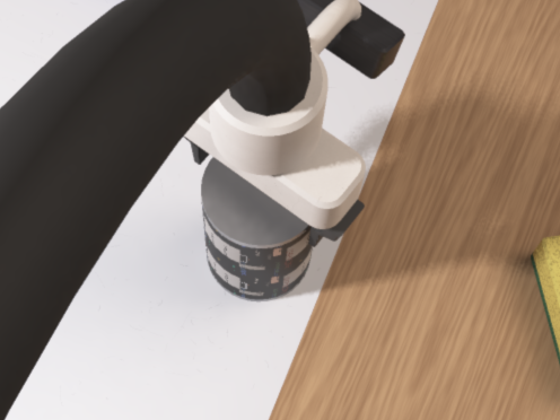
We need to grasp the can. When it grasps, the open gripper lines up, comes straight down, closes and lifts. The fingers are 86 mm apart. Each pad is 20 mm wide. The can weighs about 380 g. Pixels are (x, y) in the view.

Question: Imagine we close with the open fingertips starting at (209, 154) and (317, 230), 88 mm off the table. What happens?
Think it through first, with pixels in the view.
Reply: Way in: clear.
The fingers overlap it by 22 mm from their tips.
Width at the pads: 73 mm
Once gripped, the pads press on it head-on.
Weight: about 380 g
Center of mass: (259, 222), 7 mm horizontally from the middle of where it's gripped
The pads can hold that.
Answer: It's held firmly, and lifts cleanly.
